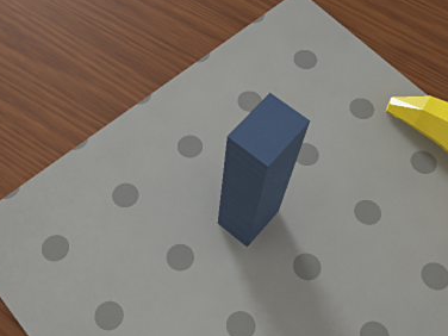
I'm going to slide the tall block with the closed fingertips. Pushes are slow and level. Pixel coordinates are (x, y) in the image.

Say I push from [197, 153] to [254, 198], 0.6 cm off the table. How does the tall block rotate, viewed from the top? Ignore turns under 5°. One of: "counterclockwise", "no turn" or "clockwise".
clockwise

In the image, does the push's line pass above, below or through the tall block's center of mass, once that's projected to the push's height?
Above it

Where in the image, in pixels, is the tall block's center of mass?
[257, 179]

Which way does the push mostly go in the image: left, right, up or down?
right
